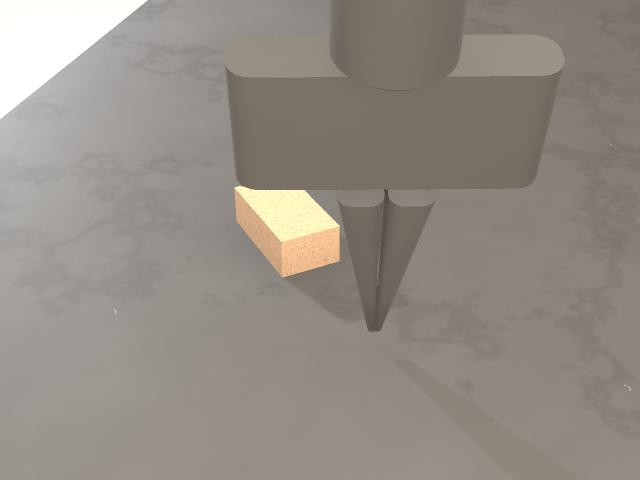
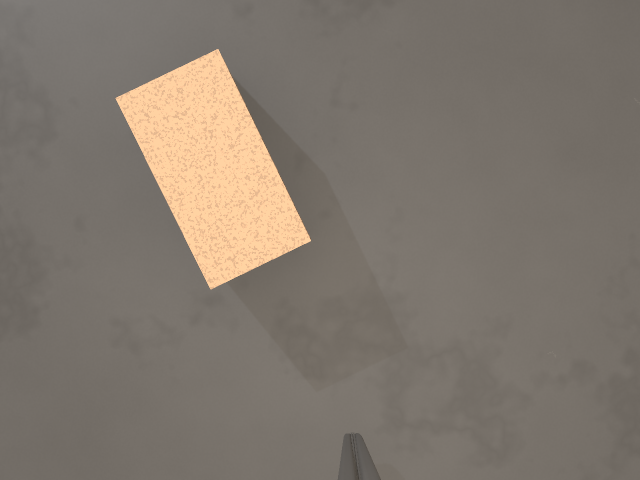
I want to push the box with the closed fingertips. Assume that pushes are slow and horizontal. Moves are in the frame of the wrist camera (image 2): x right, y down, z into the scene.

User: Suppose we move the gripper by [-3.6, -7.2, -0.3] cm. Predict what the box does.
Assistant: It slides along with almost no turn.

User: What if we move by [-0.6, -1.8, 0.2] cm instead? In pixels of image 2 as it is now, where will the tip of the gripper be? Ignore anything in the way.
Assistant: [336, 386]
